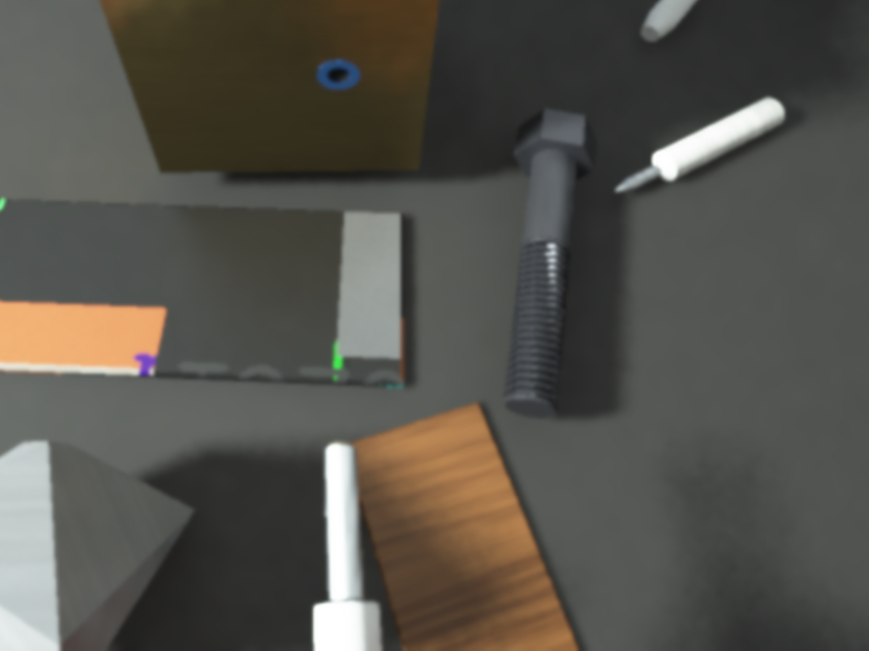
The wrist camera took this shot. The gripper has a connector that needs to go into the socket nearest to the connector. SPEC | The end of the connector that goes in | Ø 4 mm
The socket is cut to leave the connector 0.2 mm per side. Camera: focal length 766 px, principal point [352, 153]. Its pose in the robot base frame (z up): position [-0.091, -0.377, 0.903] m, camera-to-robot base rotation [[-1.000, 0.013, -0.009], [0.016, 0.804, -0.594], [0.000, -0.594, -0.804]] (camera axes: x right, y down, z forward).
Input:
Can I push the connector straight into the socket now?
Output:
Not yet. Move the connector 5.0 mm to the far side. Then push it straight in.
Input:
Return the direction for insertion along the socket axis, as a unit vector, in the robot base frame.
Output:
[0.00, -1.00, 0.00]
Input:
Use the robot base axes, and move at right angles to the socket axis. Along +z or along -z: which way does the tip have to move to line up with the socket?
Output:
-z
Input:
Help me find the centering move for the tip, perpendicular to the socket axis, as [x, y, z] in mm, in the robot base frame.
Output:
[0.0, 0.0, -5.0]
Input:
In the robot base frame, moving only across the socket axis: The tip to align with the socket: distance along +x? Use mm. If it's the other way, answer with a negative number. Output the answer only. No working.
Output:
0.0
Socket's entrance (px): [338, 75]
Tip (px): [340, 445]
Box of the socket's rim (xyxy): [327, 67, 349, 82]
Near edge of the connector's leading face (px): [340, 442]
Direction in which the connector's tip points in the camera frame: [-0.05, -0.82, 0.57]
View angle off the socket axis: 48°
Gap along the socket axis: 69.0 mm
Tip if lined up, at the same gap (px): [340, 455]
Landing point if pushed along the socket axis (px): [338, 56]
